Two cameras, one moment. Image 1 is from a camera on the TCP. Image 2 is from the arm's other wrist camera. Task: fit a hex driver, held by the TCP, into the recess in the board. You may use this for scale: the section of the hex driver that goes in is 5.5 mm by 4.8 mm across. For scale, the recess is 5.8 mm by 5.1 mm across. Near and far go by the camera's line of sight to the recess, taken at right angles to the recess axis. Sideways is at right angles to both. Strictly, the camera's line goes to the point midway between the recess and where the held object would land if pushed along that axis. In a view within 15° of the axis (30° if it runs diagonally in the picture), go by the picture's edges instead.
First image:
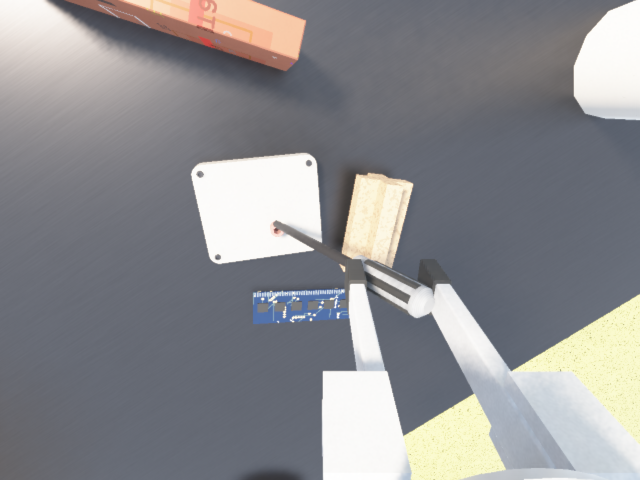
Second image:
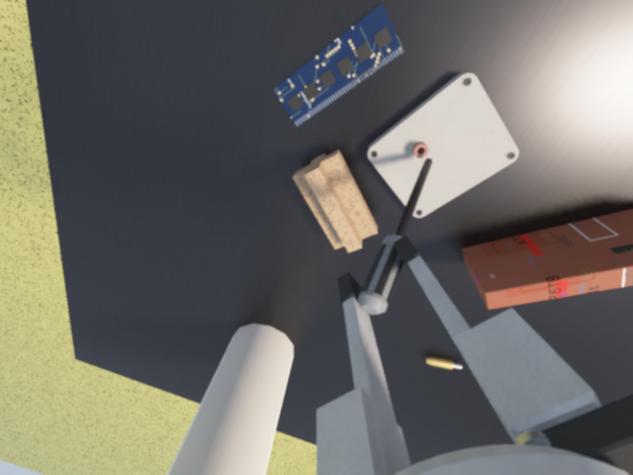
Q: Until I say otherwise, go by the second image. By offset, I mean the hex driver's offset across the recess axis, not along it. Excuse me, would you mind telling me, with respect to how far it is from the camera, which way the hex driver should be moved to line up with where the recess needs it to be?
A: Nearer the camera

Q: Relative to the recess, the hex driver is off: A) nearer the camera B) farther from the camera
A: B

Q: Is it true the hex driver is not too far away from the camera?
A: No

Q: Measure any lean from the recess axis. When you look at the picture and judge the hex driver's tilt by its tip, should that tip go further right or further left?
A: The tip should go further left.
